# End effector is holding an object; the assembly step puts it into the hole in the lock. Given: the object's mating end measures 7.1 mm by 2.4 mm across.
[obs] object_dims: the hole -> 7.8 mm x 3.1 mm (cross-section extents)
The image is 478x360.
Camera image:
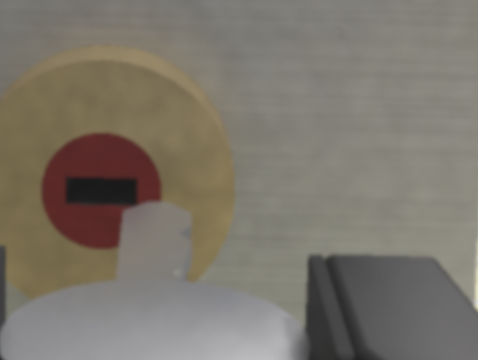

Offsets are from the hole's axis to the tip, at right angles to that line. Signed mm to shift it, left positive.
6.2 mm

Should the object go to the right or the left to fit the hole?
It should go to the left.
